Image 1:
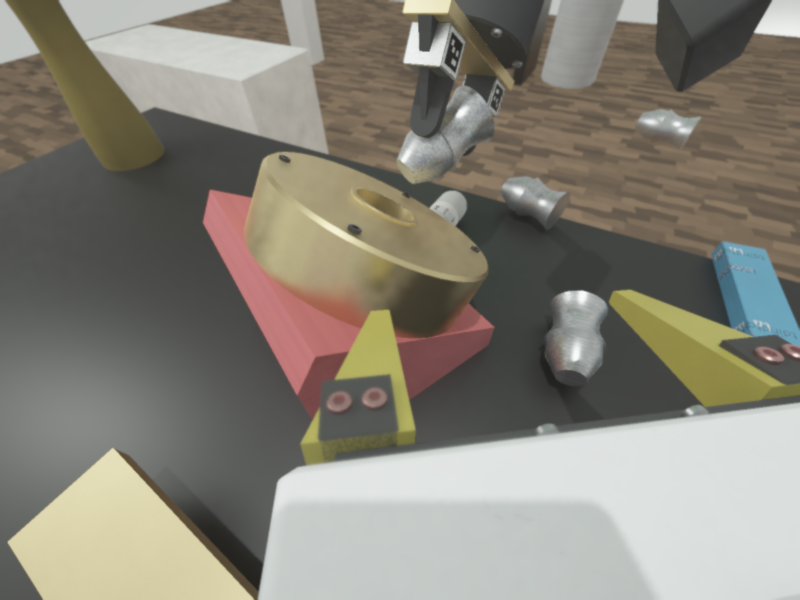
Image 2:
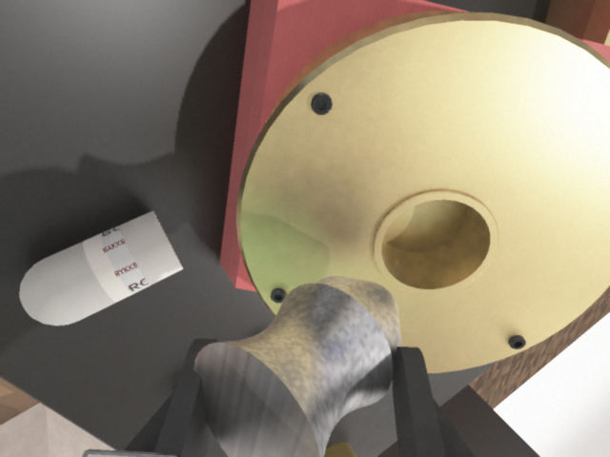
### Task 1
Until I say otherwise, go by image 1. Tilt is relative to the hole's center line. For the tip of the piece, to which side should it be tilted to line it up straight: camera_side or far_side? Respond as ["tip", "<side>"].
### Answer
["tip", "far_side"]
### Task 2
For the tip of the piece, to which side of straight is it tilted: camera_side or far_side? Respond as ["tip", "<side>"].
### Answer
["tip", "camera_side"]
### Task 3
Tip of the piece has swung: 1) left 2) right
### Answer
1
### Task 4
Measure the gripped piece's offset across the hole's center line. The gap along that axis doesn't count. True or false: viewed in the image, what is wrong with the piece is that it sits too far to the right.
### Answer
True
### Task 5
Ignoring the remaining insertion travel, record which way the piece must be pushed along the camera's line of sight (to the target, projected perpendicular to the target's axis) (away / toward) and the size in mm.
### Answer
Toward, 22.5 mm
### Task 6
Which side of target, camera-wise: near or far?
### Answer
Far.
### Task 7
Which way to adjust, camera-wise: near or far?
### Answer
Near.
